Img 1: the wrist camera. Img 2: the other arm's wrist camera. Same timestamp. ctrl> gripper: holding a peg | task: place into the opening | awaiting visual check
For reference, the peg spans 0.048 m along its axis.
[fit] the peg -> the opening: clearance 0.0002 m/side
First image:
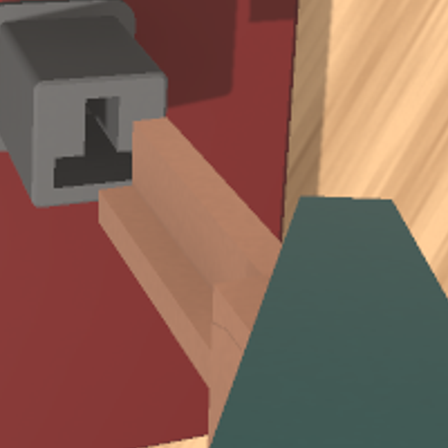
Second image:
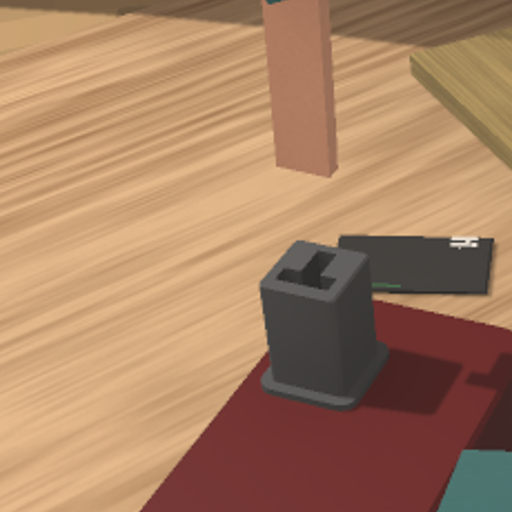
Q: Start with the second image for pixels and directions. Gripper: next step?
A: Shift the peg 2 mm left and 4 mm towards the camera. Then slide it straight in.
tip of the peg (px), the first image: [148, 166]
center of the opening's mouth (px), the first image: [101, 140]
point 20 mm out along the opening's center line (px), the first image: [154, 222]
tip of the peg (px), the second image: [315, 157]
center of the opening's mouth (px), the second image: [314, 268]
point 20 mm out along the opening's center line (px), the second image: [302, 166]
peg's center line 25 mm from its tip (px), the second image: [306, 18]
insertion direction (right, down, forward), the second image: [0.00, 0.82, 0.58]
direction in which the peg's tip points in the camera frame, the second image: [-0.04, 0.81, 0.58]
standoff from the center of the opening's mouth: 19 mm
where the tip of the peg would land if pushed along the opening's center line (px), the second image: [326, 251]
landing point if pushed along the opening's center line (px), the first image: [99, 96]
